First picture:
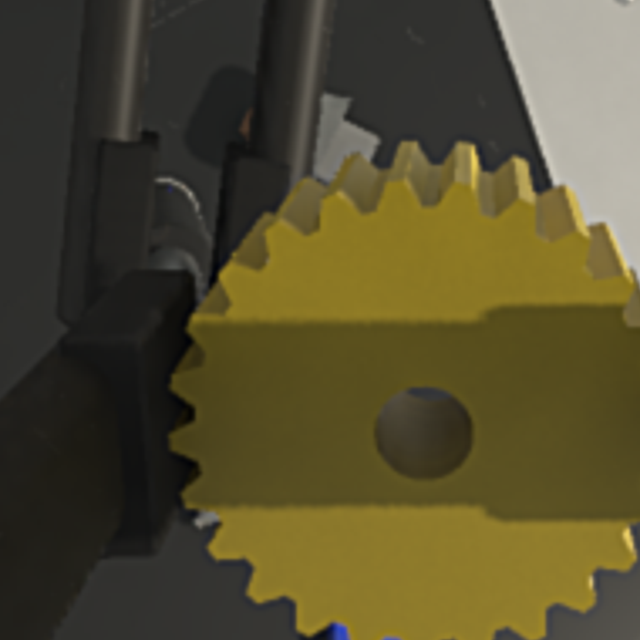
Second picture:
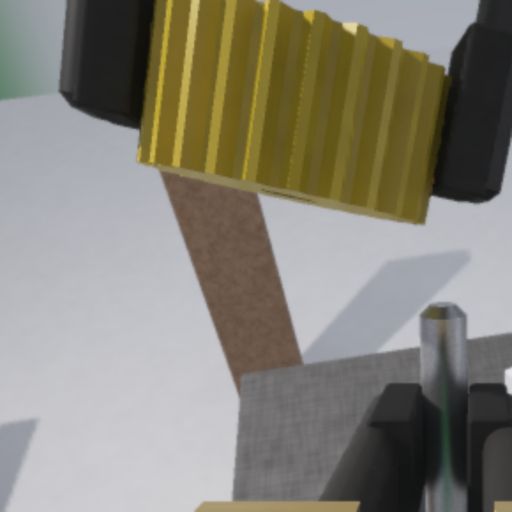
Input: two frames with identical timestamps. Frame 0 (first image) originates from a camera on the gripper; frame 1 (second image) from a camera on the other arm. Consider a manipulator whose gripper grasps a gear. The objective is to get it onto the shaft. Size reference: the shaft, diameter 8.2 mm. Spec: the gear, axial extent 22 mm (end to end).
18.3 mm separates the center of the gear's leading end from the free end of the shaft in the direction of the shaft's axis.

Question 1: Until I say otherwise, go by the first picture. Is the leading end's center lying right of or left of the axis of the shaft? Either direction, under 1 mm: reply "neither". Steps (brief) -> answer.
Leading end at (432, 360), shaft at (182, 343)
Gap along the axis ≈ 18.3 mm
Pushed straight on, it lands at (400, 329)
Its miss has a component of 218.1 px right
Scale that way ≈ 9.01 px/mm
Offset = 218.1 / 9.01 = 24.2 mm
Answer: right

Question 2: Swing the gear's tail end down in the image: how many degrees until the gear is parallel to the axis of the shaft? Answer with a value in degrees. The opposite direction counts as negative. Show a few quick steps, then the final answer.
Leading end at (432, 360)
20 mm back along its center line: (425, 425)
If it were straight, that would be at (476, 403)
The difference has a component of 21.3 px down in the image
At about 11.06 px/mm, that's 21.3 / 11.06 = 1.9 mm
Its tail end leans asin(1.9 / 20) = 5° that way, so its leading end points up in the image
Answer: -5

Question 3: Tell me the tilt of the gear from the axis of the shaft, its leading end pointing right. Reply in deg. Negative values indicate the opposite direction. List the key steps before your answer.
Leading end at (432, 360)
20 mm back along its center line: (425, 425)
If it were straight, that would be at (476, 403)
The difference has a component of 50.2 px left
At about 11.13 px/mm, that's 50.2 / 11.13 = 4.5 mm
Its tail end leans asin(4.5 / 20) = 13° that way, so its leading end points right
Answer: 13

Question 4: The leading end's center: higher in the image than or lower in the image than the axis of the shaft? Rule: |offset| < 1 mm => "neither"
neither
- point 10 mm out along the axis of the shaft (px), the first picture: (186, 360)
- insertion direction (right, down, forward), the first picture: [-0.22, -0.20, 0.96]
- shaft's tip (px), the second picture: (442, 304)
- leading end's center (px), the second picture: (288, 195)
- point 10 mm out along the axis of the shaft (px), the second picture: (441, 244)
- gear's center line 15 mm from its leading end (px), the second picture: (302, 97)
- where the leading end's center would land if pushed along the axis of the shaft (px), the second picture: (298, 310)

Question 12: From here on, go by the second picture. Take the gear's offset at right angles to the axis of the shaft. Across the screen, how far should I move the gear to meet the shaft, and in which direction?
24.2 mm to the right
